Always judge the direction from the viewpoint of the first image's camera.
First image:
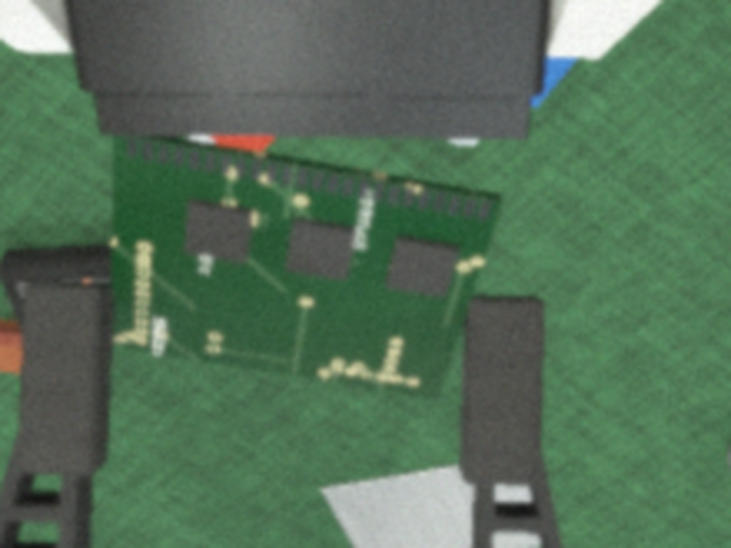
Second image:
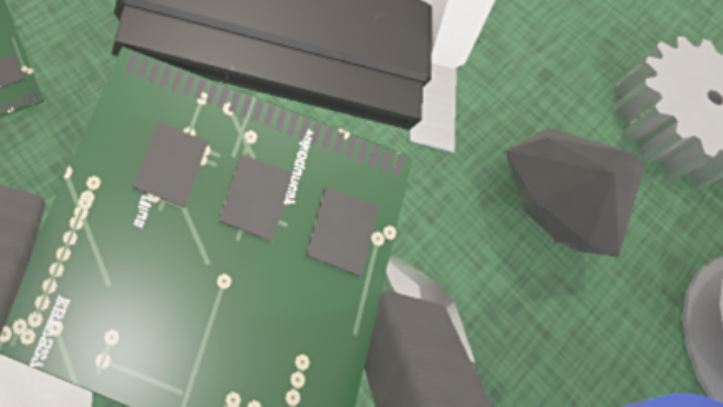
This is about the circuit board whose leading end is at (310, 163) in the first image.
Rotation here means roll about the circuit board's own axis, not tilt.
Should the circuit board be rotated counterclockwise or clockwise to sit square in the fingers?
Counterclockwise
